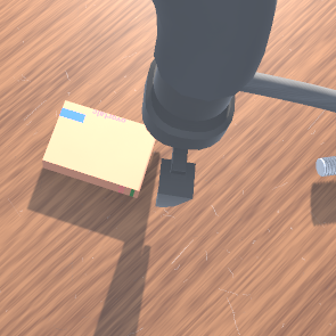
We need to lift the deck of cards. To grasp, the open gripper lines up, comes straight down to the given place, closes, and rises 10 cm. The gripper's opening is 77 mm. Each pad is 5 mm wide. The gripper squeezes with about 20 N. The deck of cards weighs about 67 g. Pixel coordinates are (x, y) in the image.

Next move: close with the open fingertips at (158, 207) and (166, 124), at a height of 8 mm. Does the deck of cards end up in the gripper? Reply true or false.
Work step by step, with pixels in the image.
Way in: clear.
Between the pads: nothing. They close 5 mm to the side of it.
Answer: false
